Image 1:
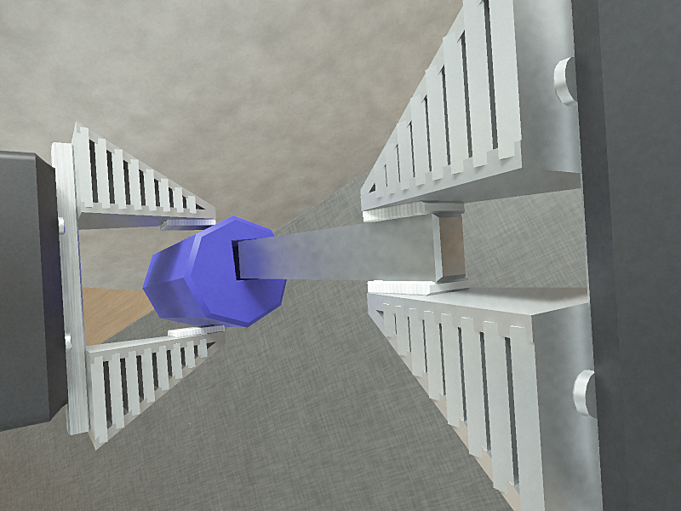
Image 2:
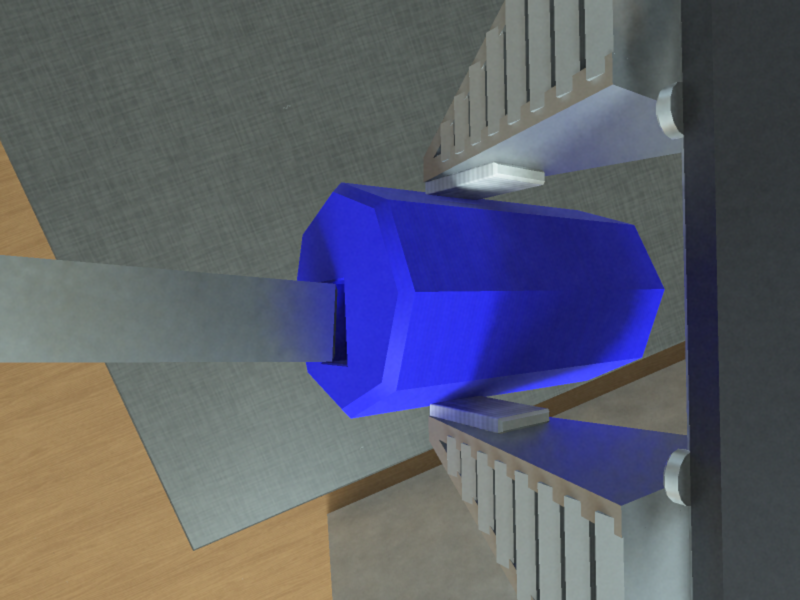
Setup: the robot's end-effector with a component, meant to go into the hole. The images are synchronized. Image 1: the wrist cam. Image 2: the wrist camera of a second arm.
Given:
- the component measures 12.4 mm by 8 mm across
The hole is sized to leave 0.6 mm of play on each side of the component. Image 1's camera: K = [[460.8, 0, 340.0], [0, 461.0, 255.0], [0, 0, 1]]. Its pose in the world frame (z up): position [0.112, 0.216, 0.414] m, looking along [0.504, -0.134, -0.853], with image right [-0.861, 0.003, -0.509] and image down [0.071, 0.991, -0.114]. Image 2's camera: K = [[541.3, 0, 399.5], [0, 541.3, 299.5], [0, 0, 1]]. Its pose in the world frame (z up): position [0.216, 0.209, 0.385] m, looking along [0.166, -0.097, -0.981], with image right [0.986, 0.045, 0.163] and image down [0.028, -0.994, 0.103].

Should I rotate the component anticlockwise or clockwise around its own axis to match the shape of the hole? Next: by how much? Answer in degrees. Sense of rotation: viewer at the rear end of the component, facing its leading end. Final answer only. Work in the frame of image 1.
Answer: Anticlockwise, 2 degrees
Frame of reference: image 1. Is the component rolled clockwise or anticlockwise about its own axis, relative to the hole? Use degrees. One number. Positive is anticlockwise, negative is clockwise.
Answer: -2
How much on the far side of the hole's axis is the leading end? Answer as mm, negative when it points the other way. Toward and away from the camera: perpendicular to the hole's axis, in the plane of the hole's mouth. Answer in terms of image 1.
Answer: 0.5
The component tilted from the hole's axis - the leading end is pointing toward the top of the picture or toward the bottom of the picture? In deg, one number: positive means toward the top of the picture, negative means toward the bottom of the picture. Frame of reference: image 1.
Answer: 4
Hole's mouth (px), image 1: (247, 259)
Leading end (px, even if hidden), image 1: (249, 259)
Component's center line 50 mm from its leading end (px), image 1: (330, 254)
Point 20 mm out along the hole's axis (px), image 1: (273, 252)
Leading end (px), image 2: (327, 322)
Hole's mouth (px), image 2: (331, 322)
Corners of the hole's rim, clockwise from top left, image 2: (318, 283), (343, 279), (346, 364), (321, 362)
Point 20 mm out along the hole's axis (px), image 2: (208, 328)
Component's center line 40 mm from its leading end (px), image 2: (38, 310)
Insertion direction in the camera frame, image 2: [0.83, -0.02, 0.56]
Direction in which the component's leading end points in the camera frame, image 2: [0.83, 0.06, 0.56]
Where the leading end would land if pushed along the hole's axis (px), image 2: (330, 322)
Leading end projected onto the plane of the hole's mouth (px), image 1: (248, 259)
